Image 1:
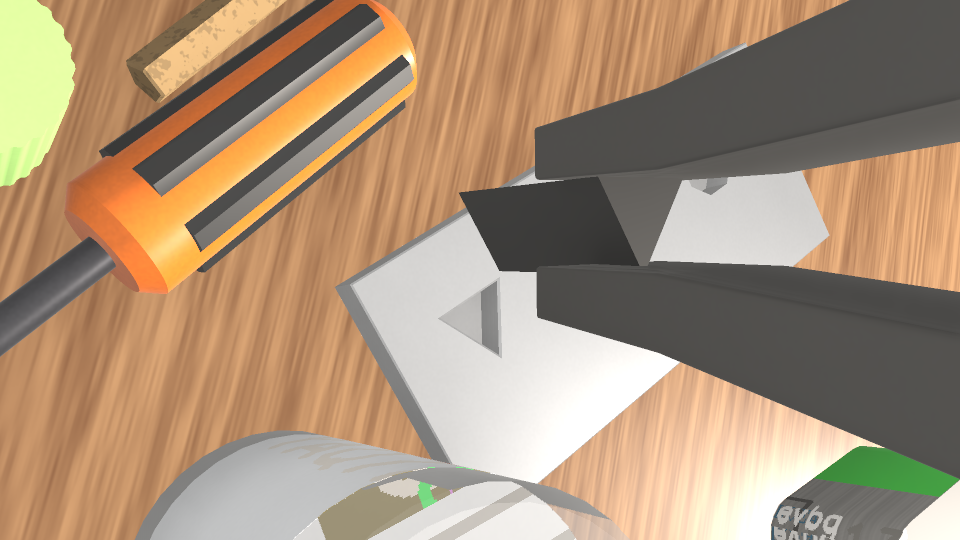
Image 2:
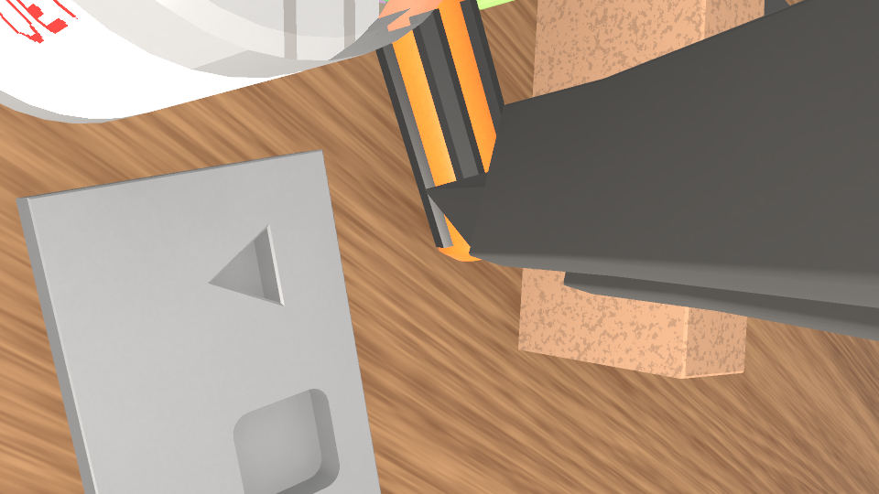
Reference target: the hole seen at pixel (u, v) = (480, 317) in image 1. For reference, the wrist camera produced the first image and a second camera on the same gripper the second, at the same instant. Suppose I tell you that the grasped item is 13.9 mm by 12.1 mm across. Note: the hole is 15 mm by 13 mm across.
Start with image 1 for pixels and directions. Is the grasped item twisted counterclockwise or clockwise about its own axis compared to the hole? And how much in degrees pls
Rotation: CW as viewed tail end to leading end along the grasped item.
27° clockwise
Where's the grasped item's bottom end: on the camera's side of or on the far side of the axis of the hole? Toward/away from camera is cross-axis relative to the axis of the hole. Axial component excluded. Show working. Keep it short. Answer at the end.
Image 1: leading end at (498, 218), hole at (480, 317)
Image 2: leading end at (462, 203), hole at (254, 271)
Let g be the gap along the axis, d the offset away from image 1's camera, and s the offset downward in image 1
s ≈ -16.5 mm
In image 1 it looks 3.7 mm out along the axis: 0.5 g + 0.86 d + 0.08 s = 3.7
In image 2 it looks -15.4 mm across the axis (down is positive): 1.0 d - 0.04 s = -15.4
Solving: g = 37.7 mm, d = -16.1 mm
So: camera's side
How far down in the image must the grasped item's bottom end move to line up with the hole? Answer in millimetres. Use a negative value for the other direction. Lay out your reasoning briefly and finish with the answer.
Leading end at (498, 218), hole at (480, 317)
Gap along the axis ≈ 37.9 mm
Pushed straight in, it lands at (395, 244)
Its miss has a component of 84.8 px up in the image
Scale that way ≈ 5.13 px/mm
Offset = 84.8 / 5.13 = 16.5 mm
So: 16.5
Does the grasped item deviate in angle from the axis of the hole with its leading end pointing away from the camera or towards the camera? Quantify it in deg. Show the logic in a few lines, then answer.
If it were straight, the grasped item would be seen about 32° from end-on
It's seen about 33° from end-on
Its tail end leans 33 - 32 = 1° away from the camera, so its leading end points towards the camera
So: 1° towards
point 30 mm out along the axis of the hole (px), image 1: (568, 311)
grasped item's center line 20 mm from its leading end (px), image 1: (578, 213)
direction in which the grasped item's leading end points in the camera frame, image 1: [-0.54, -0.02, 0.84]
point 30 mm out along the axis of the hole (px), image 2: (340, 280)
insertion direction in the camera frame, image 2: [-0.64, -0.03, 0.77]
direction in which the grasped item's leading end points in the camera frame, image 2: [-0.56, -0.04, 0.83]
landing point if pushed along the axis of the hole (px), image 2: (341, 205)
